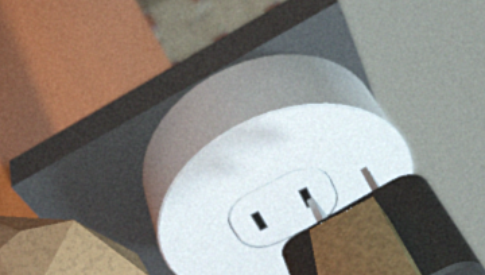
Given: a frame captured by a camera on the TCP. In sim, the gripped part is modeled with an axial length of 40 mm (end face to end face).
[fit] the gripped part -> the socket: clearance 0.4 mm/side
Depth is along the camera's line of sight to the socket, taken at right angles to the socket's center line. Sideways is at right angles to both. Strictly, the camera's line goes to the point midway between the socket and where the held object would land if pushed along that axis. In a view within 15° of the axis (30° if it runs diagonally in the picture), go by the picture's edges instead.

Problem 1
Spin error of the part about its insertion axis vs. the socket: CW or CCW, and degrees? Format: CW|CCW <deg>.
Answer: CCW 8.1

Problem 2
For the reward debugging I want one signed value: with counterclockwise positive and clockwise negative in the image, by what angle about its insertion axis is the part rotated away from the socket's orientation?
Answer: 8.1°

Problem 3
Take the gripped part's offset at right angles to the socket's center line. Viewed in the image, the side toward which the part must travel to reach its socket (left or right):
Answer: Left

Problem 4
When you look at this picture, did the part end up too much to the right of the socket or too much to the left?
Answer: right

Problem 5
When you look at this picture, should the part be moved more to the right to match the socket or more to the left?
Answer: left

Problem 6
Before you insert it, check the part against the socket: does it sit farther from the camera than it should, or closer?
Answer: Closer
